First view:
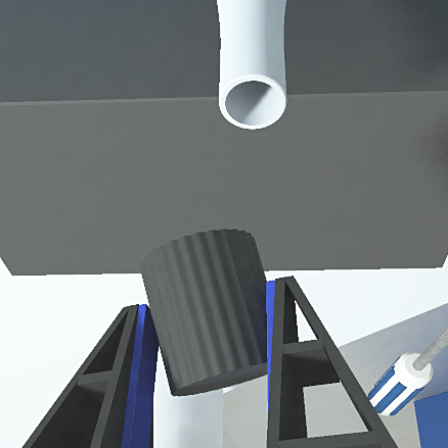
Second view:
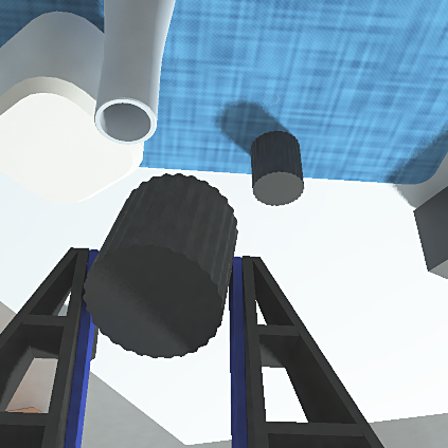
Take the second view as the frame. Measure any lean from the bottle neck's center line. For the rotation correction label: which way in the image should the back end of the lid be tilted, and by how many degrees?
Right, 10°
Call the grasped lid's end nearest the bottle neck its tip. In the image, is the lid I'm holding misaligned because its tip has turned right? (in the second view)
Yes
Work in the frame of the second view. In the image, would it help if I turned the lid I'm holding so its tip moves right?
No
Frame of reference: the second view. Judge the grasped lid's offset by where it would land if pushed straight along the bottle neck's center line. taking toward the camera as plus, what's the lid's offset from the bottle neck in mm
+4.5 mm
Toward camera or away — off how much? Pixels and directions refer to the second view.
4.5 mm toward the camera.
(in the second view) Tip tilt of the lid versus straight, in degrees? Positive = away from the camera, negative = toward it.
+21°
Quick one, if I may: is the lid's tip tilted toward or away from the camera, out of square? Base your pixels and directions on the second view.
Away
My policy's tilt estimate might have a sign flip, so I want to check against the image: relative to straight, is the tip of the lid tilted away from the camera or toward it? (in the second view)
The tip is tilted away from the camera.
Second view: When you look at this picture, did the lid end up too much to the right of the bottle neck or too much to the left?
right
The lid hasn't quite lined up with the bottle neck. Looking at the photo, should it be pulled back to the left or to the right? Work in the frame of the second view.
It should be pulled back to the left.
